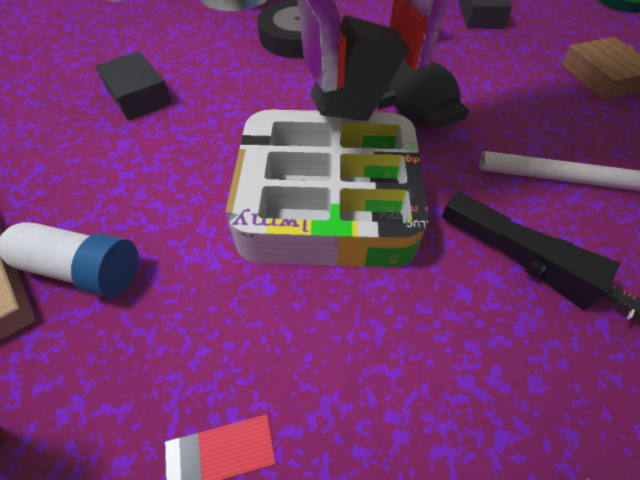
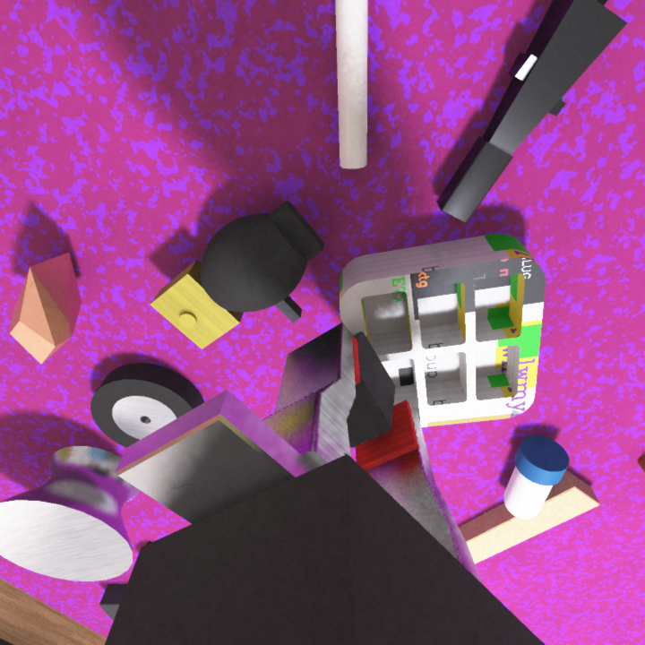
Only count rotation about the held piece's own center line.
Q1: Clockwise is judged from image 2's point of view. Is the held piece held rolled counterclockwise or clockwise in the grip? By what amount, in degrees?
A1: clockwise, 2.6°

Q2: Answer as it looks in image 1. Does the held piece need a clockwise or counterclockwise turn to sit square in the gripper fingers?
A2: counterclockwise
